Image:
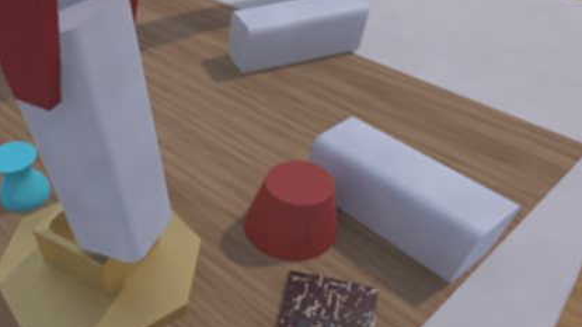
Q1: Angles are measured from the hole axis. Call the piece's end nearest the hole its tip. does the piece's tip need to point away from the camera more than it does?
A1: yes

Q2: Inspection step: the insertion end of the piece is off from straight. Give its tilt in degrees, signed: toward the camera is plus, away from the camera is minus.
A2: 4°

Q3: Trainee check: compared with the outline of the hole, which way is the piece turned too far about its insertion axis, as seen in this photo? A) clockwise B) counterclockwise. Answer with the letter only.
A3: B

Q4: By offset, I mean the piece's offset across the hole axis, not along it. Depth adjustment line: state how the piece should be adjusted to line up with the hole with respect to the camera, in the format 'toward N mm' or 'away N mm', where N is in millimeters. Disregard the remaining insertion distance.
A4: away 19.8 mm

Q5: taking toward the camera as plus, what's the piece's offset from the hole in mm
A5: +19.8 mm

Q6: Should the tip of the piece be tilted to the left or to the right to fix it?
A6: The tip should be tilted to the left.

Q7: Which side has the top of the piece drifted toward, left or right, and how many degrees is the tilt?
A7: Left, 6°

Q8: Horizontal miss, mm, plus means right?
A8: 14.8 mm

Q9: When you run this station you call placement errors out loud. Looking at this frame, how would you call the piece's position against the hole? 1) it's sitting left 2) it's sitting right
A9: 2

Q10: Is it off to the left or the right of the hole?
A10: right
